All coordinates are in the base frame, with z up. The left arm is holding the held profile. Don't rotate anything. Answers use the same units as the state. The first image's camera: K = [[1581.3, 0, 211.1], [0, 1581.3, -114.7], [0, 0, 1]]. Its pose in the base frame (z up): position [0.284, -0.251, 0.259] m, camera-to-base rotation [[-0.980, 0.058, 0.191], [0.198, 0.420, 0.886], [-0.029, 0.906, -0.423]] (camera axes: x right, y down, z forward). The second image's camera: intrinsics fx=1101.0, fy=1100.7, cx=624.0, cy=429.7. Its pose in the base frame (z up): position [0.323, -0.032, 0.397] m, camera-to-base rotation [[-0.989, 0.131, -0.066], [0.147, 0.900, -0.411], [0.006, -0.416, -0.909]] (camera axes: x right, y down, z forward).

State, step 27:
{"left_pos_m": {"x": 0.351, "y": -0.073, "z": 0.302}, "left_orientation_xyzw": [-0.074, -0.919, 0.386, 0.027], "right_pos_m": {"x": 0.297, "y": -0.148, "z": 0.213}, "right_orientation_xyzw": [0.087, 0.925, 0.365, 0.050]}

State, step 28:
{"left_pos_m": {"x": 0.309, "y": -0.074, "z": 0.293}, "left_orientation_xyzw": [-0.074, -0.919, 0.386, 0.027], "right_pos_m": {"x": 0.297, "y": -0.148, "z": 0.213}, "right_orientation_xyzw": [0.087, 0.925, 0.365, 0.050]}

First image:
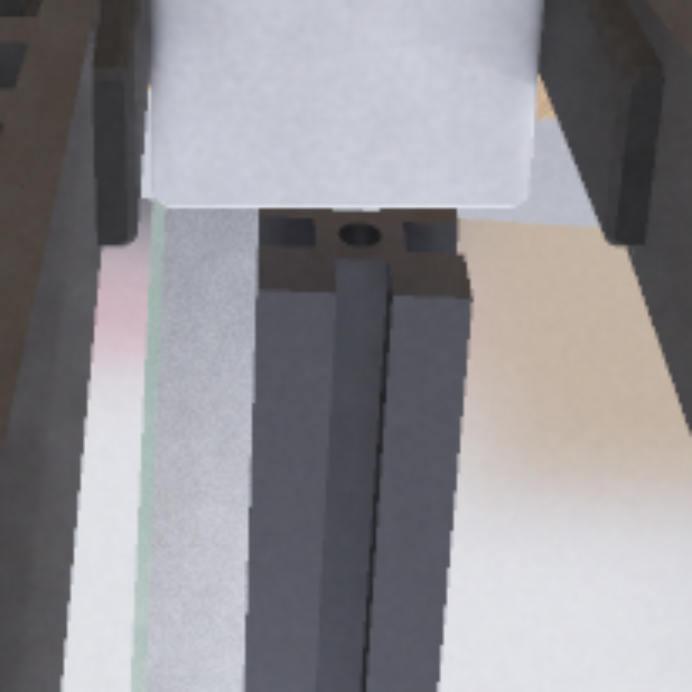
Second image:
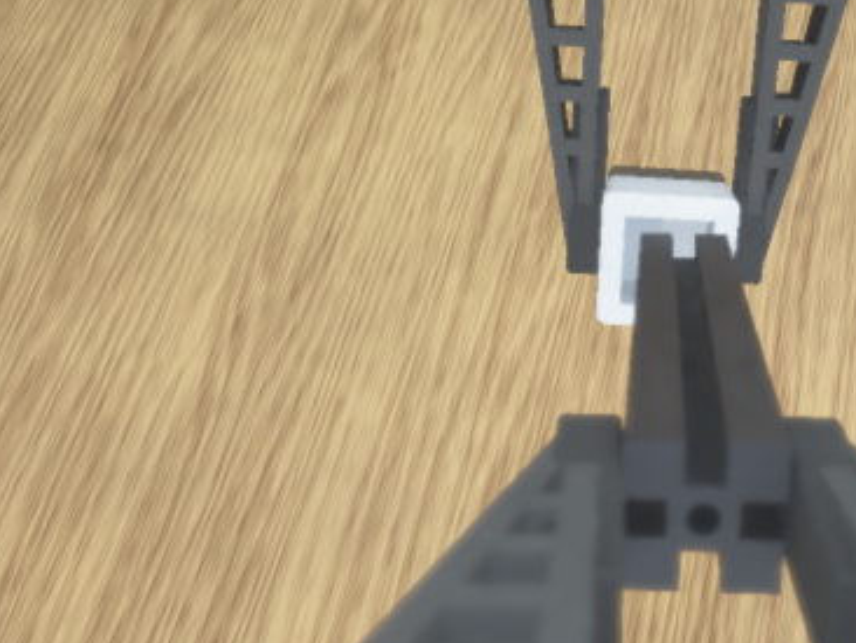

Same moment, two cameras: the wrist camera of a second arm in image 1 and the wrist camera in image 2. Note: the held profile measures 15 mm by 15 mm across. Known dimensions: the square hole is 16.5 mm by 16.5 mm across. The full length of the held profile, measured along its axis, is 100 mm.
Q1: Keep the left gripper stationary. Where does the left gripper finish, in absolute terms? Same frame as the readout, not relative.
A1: {"x": 0.309, "y": -0.074, "z": 0.293}
